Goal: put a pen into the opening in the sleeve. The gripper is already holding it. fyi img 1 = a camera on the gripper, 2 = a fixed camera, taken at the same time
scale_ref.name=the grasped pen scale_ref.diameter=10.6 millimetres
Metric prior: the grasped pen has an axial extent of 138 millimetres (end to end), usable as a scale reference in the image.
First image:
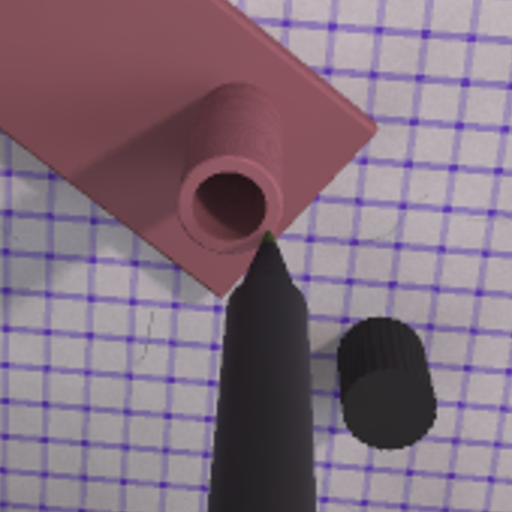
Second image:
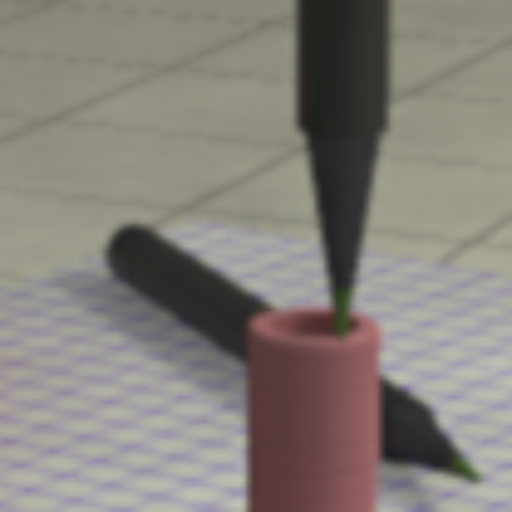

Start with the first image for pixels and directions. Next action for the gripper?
Move the pen 6.2 mm left and 3.8 mm to the near side. Then slide it straight in.
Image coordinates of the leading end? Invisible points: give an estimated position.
(269, 233)
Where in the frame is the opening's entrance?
(229, 206)
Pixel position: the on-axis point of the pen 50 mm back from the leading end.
(264, 419)
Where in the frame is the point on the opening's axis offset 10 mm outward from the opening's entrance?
(226, 232)
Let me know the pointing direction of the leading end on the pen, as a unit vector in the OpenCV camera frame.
[0.05, -0.34, 0.94]
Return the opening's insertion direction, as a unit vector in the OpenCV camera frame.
[0.05, -0.32, 0.95]
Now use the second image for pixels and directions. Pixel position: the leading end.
(341, 338)
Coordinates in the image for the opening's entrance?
(314, 324)
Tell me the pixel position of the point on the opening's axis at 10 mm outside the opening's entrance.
(315, 242)
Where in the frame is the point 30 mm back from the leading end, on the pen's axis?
(343, 85)
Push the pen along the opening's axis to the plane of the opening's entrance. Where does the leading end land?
(341, 339)
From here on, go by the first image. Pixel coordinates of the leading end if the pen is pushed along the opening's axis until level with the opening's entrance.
(269, 233)
